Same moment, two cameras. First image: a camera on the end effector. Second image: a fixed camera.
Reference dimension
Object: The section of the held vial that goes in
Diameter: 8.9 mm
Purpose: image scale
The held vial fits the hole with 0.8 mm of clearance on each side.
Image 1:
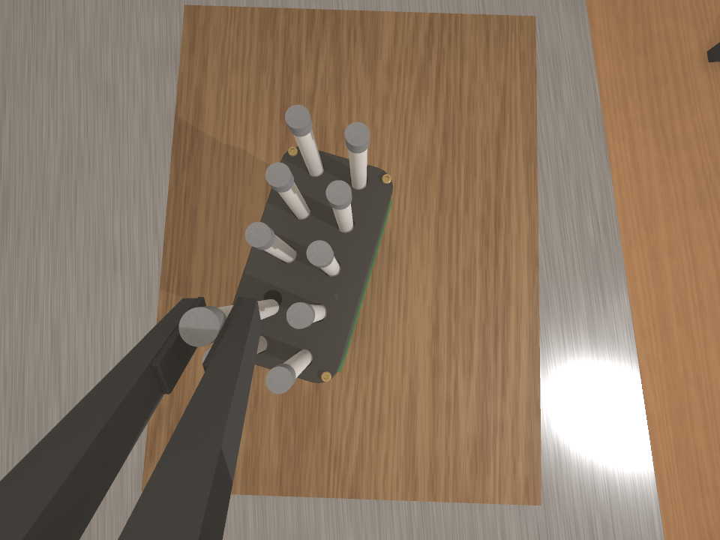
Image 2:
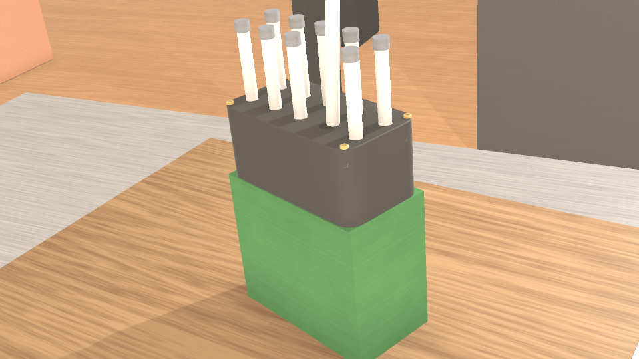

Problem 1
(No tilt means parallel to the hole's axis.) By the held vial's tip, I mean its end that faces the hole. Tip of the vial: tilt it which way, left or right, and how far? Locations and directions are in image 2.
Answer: 4° to the right

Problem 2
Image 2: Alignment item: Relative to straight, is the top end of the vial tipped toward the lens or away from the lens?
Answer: The top end is tipped 2° away from the lens.

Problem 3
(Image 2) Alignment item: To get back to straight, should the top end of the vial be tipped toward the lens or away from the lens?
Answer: The top end should be tipped 2° toward the lens.

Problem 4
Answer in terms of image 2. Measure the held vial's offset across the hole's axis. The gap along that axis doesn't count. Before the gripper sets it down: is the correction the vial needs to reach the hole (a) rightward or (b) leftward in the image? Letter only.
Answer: b

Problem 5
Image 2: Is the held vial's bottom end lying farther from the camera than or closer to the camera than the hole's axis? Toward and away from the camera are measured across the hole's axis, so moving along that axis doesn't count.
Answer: Closer
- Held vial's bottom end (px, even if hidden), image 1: (271, 307)
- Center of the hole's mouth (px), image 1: (272, 298)
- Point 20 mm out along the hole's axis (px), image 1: (262, 298)
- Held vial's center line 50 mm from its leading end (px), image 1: (248, 313)
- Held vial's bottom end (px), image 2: (333, 124)
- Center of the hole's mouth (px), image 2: (327, 126)
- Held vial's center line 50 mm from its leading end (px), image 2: (332, 48)
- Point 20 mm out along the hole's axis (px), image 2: (324, 97)
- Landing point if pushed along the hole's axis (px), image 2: (333, 127)
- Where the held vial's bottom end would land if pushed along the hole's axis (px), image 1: (272, 307)

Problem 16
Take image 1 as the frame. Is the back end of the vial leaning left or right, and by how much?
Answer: Right, 4°

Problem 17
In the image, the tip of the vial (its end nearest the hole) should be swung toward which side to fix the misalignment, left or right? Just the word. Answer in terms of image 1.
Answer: right
